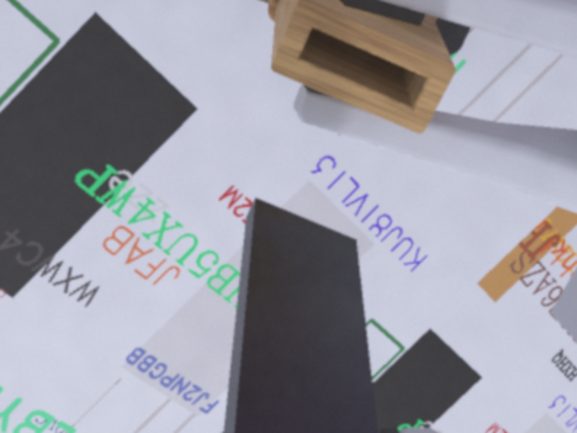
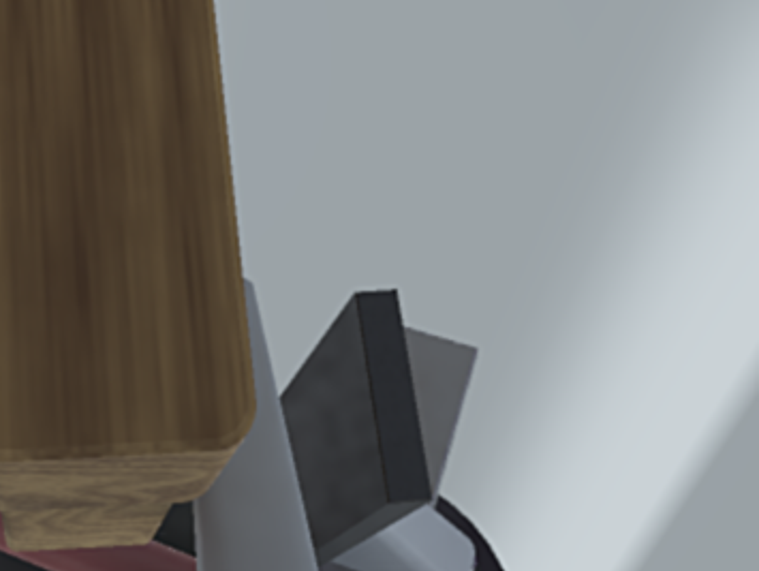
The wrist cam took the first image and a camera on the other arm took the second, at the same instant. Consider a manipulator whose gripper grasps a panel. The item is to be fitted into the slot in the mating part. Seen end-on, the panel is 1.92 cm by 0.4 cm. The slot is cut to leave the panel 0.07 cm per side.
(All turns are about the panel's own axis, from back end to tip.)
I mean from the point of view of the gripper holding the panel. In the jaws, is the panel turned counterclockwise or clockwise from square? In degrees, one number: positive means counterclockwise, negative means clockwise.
-26

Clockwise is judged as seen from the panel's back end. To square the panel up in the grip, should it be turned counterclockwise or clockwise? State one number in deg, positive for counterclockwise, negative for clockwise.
+26

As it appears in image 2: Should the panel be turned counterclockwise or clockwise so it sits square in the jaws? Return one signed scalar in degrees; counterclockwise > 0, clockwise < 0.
-26

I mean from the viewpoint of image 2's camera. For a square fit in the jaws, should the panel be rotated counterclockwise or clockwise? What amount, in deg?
26 degrees clockwise
